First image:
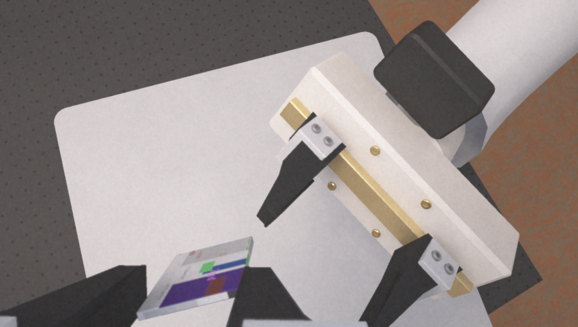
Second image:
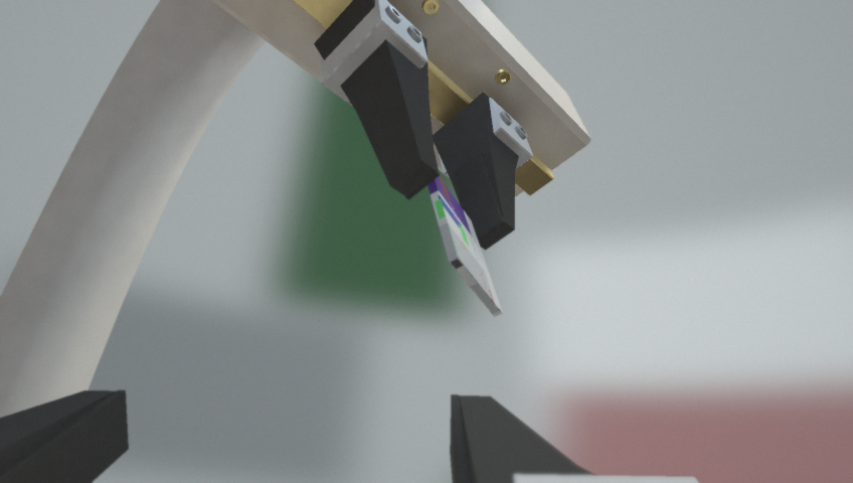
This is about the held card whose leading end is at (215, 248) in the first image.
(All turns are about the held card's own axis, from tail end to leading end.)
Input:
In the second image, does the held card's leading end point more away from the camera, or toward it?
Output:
Toward
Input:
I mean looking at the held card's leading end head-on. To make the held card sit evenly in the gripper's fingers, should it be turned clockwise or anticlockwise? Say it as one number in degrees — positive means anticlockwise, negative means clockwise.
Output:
15
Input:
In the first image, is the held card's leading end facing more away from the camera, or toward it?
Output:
Away
